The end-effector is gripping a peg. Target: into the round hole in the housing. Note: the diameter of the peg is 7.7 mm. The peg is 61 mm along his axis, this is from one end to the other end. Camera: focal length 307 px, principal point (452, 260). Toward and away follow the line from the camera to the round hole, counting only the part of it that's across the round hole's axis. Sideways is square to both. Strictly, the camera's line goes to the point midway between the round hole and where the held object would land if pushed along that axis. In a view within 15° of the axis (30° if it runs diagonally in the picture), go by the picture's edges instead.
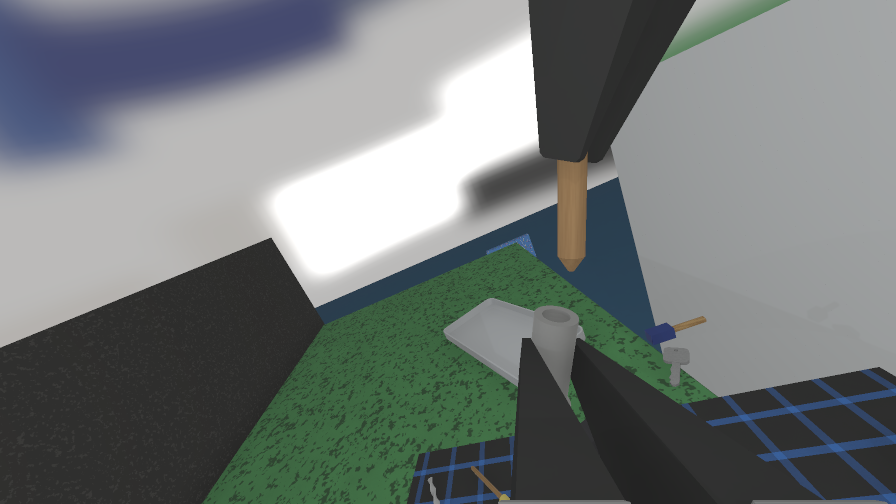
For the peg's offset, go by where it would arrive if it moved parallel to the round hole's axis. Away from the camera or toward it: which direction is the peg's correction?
Toward the camera.
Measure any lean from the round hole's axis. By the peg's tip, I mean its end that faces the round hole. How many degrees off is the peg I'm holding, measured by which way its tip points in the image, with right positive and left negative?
6°
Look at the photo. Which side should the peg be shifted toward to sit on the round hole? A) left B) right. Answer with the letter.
A
